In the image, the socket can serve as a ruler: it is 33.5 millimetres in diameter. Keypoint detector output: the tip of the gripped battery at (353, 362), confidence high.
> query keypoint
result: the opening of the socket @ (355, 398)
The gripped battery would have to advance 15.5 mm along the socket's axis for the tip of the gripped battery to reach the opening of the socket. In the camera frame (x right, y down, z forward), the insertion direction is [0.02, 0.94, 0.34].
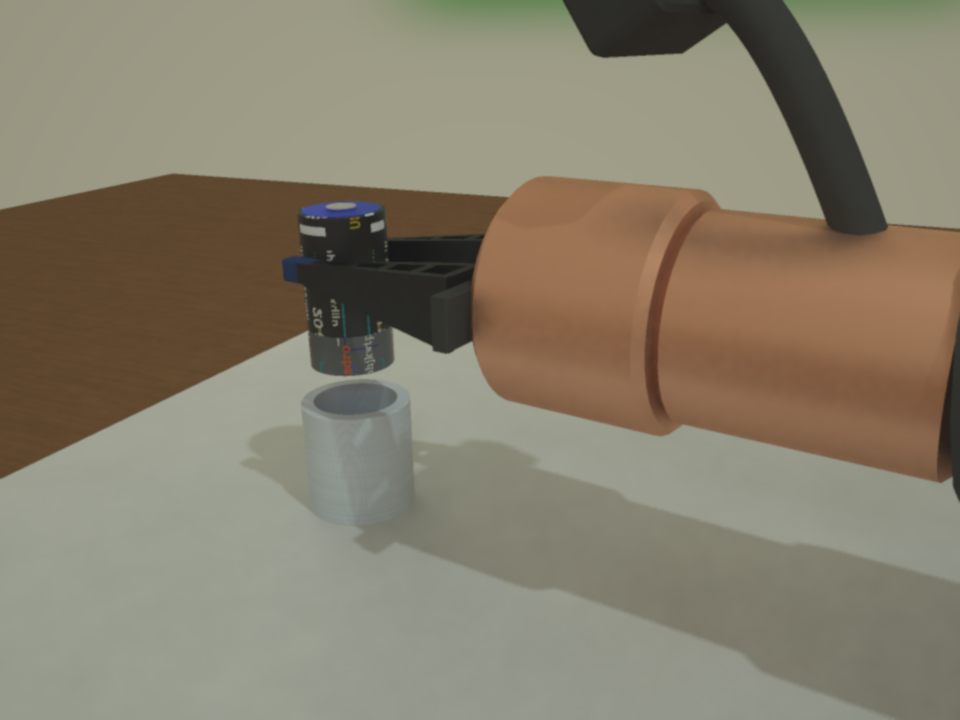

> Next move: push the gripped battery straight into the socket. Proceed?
Yes. It's lined up and straight, so slide it straight in.
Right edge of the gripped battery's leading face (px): (394, 358)
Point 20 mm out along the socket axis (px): (352, 351)
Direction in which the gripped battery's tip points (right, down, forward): [0.03, 0.94, 0.34]
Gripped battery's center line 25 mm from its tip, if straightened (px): (348, 301)
